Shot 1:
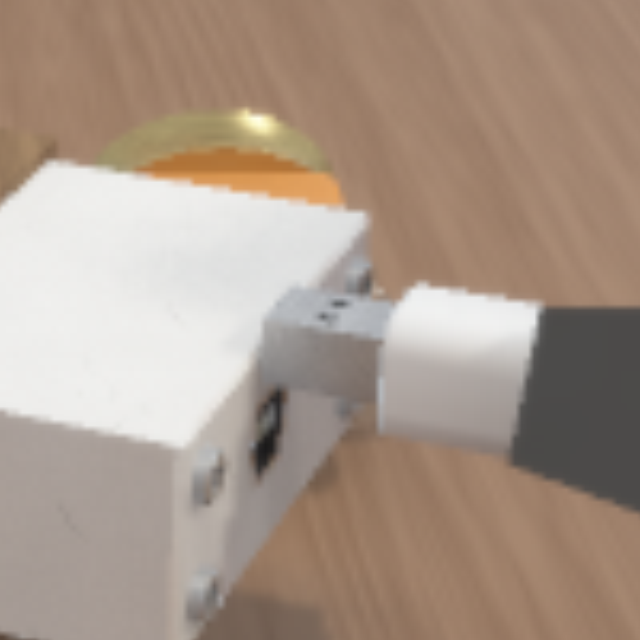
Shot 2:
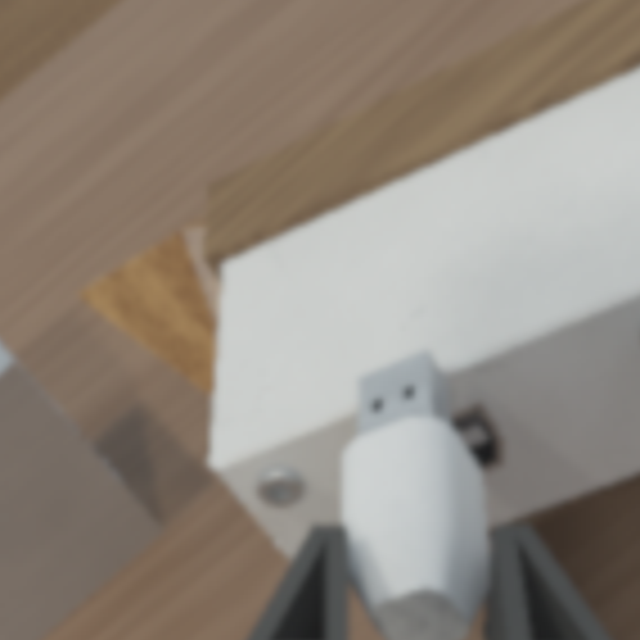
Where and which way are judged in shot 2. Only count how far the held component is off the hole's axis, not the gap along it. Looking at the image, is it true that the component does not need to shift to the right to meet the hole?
No
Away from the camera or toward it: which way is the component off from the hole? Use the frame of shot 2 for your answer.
toward
